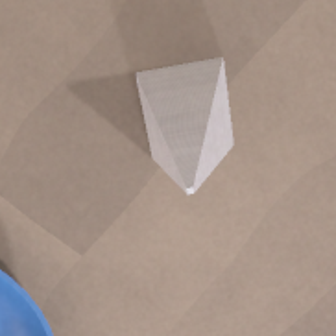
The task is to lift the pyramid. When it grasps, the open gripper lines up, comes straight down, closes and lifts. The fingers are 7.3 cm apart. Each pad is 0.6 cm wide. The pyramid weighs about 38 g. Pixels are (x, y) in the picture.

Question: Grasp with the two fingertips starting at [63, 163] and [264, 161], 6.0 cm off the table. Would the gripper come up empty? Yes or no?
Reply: No
